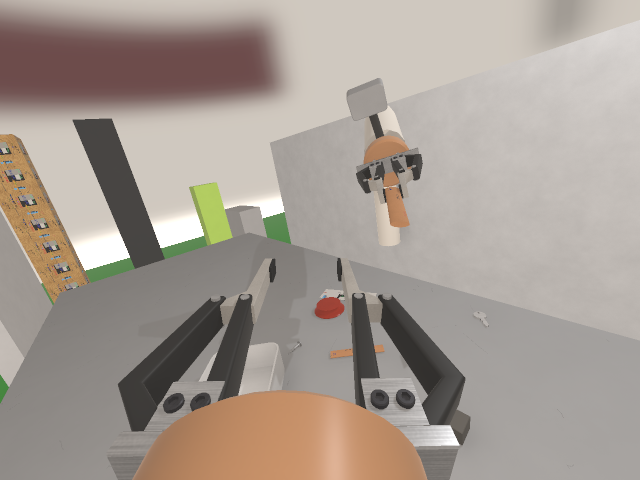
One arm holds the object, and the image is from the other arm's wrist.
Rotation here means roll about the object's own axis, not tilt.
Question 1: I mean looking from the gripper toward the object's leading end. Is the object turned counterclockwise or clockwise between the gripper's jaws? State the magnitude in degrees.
16° counterclockwise
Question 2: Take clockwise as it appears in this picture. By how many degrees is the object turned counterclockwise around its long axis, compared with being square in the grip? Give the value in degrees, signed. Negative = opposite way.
-16
